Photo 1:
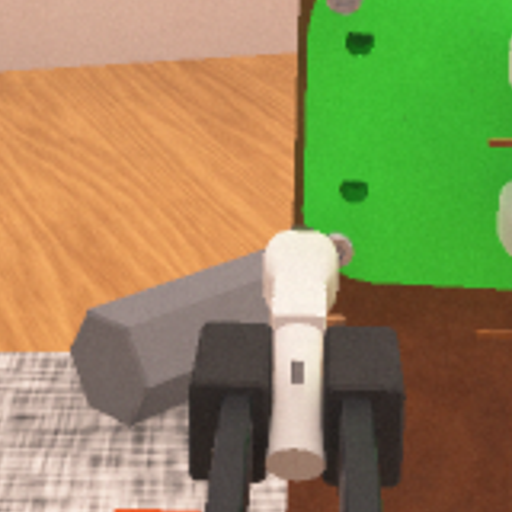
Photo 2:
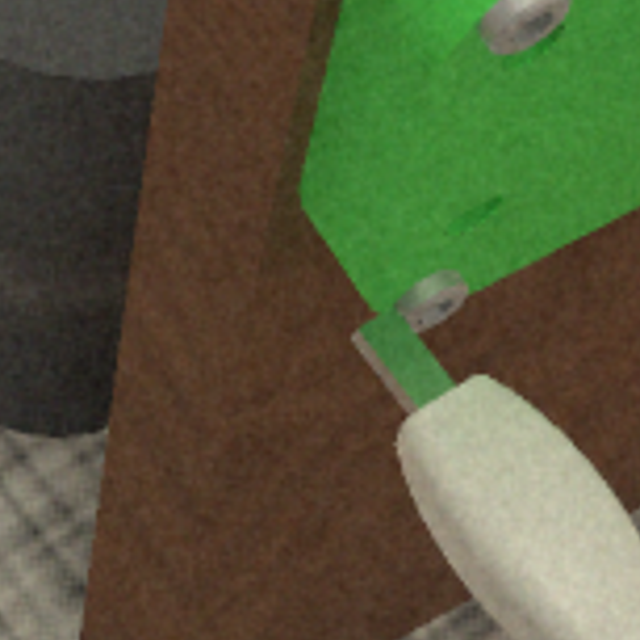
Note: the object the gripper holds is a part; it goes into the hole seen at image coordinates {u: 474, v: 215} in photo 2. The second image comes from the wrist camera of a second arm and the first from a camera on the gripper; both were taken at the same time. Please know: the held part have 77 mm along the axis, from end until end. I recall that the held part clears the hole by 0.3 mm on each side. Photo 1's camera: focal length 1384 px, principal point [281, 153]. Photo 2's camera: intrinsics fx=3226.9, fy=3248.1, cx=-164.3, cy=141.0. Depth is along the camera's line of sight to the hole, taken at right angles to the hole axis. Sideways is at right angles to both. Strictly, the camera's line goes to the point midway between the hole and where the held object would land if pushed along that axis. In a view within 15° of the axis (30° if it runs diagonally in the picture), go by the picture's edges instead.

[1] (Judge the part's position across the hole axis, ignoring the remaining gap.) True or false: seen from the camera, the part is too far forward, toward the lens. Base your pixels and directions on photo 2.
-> False
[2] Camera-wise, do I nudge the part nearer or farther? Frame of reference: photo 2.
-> nearer
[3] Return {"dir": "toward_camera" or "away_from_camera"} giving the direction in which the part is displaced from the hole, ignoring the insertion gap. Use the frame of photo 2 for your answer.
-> {"dir": "away_from_camera"}
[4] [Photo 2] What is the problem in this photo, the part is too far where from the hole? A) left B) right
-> A
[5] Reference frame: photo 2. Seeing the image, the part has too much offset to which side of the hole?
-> The left
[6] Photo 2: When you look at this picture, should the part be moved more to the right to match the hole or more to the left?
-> right
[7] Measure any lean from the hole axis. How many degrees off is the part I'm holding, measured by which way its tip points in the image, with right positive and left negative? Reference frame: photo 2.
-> -3°
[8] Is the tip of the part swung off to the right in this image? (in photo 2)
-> No.
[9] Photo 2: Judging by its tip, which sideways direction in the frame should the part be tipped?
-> Right
